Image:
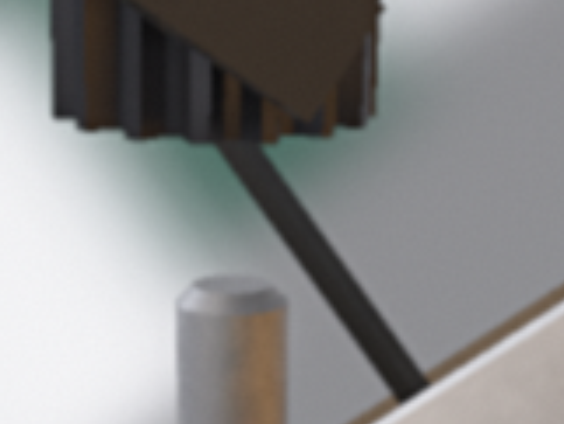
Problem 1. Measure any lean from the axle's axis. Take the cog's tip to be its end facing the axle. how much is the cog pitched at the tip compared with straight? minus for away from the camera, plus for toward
-4°
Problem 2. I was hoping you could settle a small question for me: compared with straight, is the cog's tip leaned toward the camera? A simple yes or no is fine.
No
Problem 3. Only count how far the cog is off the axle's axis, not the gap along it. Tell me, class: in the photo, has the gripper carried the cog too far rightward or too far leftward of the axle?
It has carried it too far leftward.
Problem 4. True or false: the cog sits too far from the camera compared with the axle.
True
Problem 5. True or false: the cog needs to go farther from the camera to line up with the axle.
False
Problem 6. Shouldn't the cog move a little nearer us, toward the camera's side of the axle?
Yes
